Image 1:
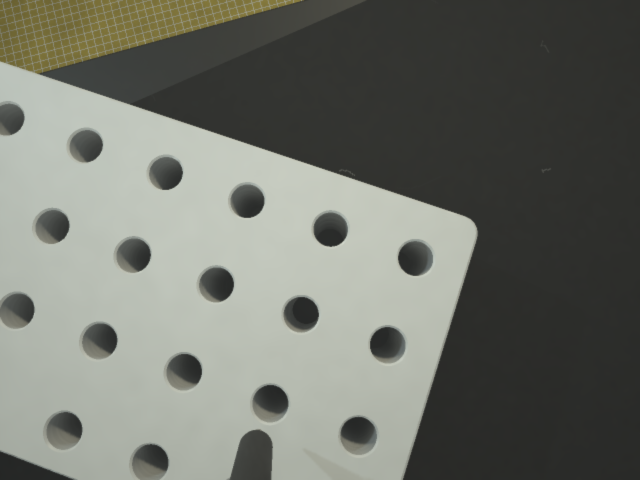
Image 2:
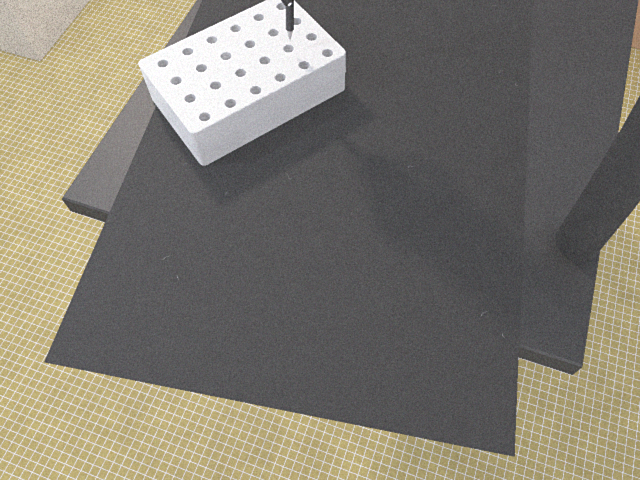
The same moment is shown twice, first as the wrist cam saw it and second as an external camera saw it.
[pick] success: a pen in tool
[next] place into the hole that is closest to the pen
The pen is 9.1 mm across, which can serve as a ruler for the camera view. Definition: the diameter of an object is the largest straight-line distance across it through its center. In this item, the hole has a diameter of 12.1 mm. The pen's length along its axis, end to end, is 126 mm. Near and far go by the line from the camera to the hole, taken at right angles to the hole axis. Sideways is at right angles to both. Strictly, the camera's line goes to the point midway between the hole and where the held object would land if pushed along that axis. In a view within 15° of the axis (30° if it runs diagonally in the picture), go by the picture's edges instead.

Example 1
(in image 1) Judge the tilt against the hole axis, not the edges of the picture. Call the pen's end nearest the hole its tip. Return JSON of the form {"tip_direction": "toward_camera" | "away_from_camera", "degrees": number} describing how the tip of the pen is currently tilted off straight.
{"tip_direction": "away_from_camera", "degrees": 3}
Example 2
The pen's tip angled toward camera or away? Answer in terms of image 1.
away
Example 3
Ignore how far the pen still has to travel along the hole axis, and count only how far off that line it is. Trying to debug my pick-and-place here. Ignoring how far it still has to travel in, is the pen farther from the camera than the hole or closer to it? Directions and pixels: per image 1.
Farther
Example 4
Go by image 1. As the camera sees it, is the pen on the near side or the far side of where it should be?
the far side
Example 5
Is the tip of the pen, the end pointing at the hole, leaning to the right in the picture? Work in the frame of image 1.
No
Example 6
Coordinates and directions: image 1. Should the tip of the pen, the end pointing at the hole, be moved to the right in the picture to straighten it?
Yes
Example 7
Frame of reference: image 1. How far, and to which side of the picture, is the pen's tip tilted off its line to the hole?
5° to the left
